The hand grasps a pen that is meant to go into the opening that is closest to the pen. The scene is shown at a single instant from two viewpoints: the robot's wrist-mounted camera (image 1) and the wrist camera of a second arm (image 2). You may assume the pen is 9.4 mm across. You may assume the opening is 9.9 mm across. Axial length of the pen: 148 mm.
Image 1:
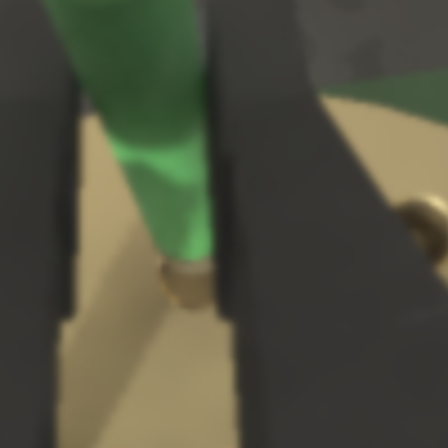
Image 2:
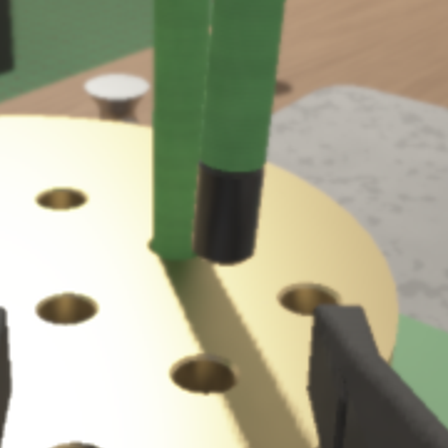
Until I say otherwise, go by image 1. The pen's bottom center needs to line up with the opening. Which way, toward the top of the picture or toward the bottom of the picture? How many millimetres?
down, 1.2 mm
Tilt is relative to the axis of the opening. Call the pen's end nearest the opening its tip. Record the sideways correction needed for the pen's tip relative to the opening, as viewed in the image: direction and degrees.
Left, 4°
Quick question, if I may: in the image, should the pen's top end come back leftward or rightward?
It should come back 4° rightward.
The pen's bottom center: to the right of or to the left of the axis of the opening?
left
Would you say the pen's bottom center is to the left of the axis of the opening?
yes
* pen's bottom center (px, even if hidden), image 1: [192, 237]
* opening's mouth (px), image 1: [198, 269]
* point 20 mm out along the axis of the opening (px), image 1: [204, 248]
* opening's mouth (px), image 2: [204, 373]
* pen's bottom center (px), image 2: [222, 254]
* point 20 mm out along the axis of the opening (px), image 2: [208, 262]
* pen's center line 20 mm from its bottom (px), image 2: [236, 122]
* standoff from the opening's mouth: 21.2 mm
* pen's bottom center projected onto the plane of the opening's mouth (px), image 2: [216, 373]
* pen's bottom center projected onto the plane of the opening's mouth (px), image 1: [187, 259]
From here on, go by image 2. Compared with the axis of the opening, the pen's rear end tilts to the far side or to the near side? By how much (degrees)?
far side, 3 degrees
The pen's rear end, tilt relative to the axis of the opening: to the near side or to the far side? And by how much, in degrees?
far side, 3 degrees
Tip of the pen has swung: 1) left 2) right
1
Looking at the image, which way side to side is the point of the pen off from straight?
Left
